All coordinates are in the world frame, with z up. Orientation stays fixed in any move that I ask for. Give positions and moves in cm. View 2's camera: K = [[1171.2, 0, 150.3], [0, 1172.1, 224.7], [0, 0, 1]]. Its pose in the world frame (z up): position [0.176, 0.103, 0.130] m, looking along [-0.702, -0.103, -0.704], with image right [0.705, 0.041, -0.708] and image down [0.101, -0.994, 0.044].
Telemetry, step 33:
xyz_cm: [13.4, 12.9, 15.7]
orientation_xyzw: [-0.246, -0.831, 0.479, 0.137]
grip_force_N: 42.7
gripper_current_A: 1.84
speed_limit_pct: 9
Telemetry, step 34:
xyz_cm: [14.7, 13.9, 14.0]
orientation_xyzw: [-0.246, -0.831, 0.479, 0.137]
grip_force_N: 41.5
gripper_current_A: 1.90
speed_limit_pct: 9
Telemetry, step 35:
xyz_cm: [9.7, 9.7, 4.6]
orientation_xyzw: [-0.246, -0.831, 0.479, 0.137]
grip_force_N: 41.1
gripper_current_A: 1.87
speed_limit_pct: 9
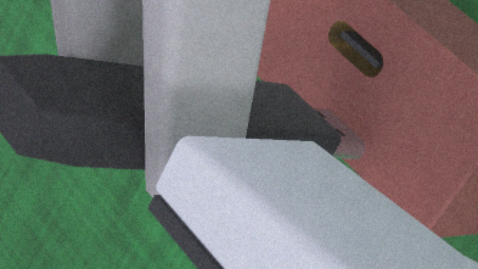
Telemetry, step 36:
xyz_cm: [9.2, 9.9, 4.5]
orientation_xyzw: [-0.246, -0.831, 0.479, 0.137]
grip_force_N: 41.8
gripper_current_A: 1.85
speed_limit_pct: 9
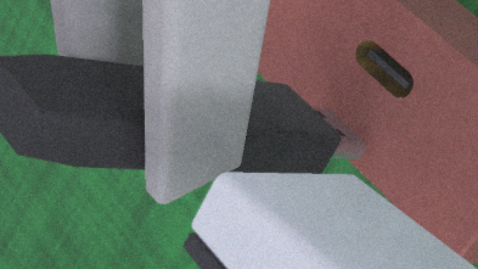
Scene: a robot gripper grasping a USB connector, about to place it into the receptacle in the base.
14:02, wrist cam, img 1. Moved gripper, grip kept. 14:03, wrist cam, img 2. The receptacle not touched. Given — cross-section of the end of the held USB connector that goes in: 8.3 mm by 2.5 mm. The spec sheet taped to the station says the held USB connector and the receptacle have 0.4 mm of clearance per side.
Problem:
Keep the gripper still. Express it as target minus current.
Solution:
[0.0, 0.0, 0.0]
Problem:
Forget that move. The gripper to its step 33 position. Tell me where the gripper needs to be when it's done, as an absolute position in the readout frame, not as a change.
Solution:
[13.4, 12.9, 15.7]
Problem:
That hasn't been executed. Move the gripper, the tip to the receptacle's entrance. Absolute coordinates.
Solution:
[9.7, 10.7, 4.5]
